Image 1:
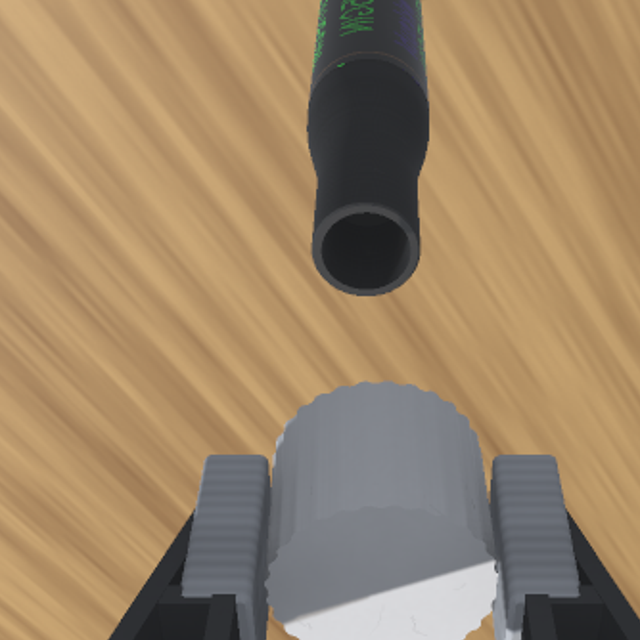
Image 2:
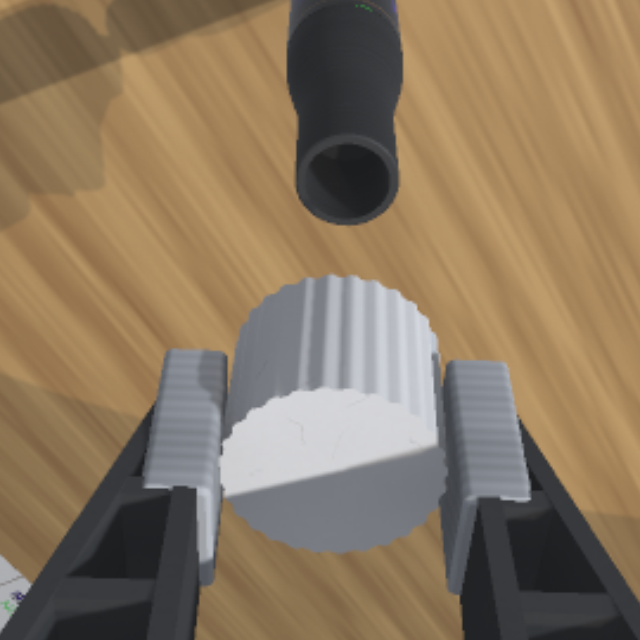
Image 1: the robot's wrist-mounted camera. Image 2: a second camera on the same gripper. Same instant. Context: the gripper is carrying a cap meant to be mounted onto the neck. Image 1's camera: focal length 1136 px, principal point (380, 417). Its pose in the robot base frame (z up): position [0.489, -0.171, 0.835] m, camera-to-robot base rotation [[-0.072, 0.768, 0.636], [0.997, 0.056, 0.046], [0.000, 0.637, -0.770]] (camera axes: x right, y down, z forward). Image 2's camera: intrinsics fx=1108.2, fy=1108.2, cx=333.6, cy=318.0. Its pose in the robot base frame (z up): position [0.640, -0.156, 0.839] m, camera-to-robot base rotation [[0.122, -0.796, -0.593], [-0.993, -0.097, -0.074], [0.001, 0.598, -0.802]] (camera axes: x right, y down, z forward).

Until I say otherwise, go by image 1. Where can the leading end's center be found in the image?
(377, 462)
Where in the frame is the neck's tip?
(366, 252)
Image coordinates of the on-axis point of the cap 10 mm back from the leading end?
(380, 531)
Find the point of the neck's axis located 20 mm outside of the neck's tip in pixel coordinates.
(364, 342)
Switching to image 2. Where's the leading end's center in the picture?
(337, 358)
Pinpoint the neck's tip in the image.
(347, 182)
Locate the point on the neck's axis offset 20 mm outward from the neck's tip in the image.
(348, 265)
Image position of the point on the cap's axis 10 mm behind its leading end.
(334, 421)
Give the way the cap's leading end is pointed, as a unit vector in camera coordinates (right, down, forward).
[0.03, -0.60, 0.80]
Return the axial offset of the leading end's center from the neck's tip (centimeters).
3.95
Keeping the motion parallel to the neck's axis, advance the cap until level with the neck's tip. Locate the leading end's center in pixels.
(336, 173)
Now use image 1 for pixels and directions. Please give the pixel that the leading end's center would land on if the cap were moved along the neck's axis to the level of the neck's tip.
(378, 260)
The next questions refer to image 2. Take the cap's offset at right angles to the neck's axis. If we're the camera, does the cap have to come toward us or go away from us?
away from us
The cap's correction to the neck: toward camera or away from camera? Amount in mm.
Away from camera, 1.3 mm.
